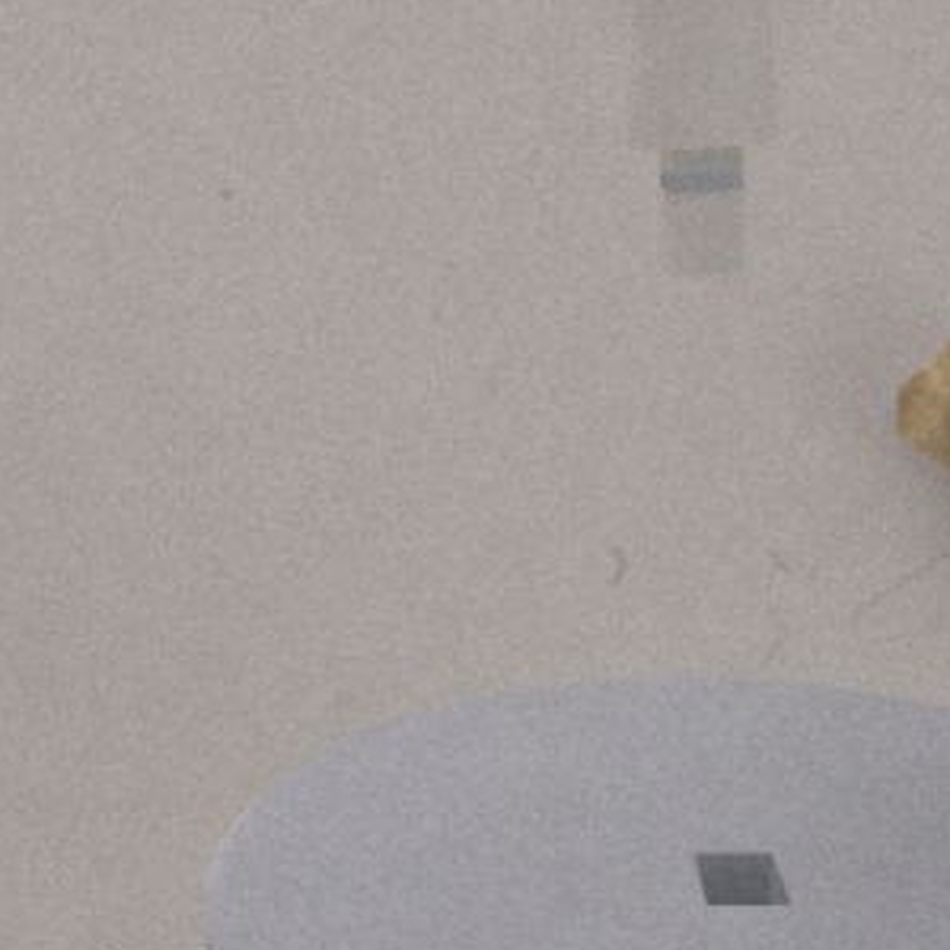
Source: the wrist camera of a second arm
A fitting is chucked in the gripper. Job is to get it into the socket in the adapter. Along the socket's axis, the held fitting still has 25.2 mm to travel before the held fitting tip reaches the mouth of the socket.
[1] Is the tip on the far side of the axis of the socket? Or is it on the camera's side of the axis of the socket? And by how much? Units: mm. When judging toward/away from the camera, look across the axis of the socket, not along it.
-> Far side, 10 mm

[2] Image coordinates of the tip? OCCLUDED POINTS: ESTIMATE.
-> (702, 270)

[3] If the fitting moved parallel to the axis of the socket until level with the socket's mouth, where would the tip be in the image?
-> (679, 785)

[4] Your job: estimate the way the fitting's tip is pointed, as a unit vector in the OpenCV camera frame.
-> [0.06, 0.91, 0.41]

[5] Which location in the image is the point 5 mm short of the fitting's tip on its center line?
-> (700, 150)

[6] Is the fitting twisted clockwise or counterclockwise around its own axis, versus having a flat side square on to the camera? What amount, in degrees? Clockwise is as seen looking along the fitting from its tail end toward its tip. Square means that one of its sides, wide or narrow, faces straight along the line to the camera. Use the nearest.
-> Counterclockwise, 7.8°

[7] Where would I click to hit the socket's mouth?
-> (740, 878)

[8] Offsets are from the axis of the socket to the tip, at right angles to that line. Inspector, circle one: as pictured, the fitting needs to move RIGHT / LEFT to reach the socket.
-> Right
